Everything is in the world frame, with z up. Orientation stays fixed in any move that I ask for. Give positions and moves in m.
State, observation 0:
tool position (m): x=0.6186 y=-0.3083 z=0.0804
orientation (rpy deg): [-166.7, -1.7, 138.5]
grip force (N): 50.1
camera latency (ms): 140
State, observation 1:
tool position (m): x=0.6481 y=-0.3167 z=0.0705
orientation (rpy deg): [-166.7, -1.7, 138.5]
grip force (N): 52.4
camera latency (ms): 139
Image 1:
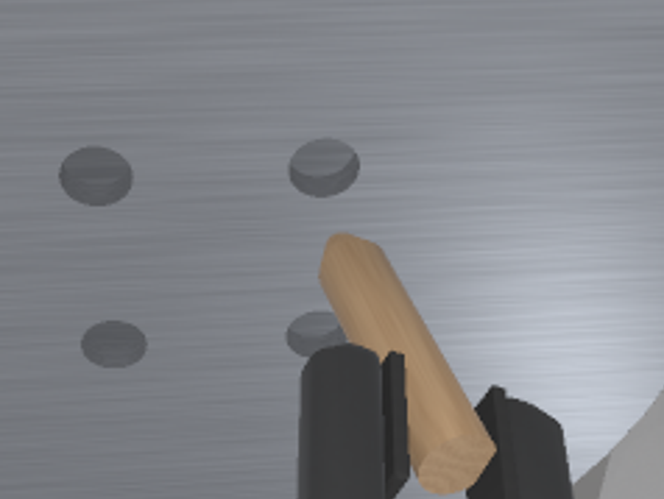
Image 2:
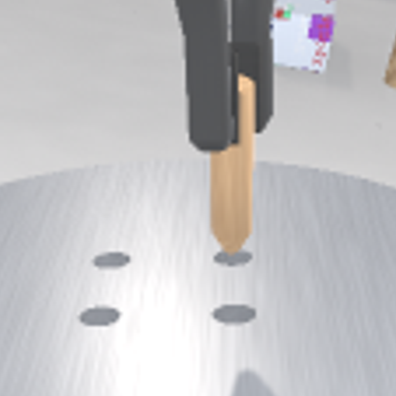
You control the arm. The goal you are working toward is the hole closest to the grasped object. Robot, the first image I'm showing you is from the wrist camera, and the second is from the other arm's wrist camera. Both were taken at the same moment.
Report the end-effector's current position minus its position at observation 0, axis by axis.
x=0.0295 y=-0.0084 z=-0.0099

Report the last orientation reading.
[-166.7, -1.7, 138.5]

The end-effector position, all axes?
x=0.6481 y=-0.3167 z=0.0705

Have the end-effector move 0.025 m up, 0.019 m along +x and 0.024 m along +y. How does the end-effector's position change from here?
x=0.0190 y=0.0240 z=0.0250
